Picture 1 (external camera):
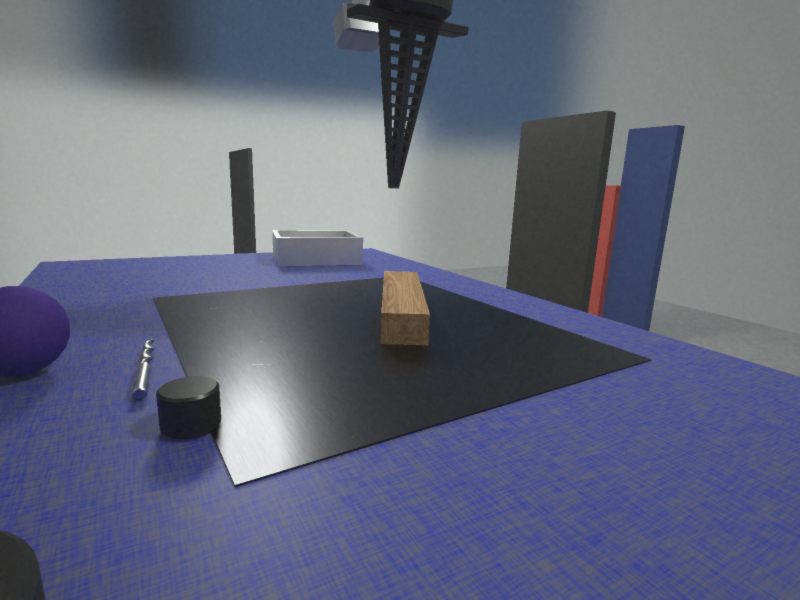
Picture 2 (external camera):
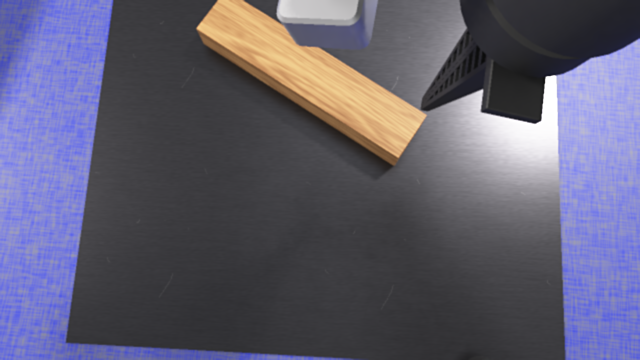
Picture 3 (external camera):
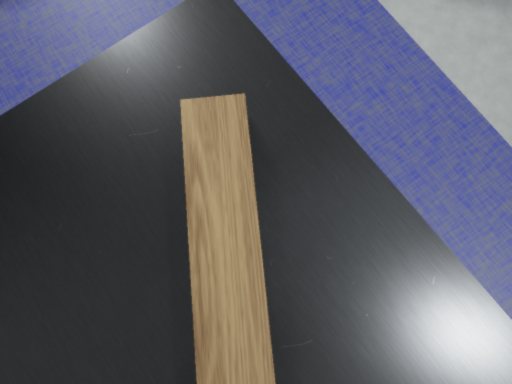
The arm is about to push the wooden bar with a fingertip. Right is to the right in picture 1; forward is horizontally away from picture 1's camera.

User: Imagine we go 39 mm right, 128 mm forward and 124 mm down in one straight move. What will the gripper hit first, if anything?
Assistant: The wooden bar
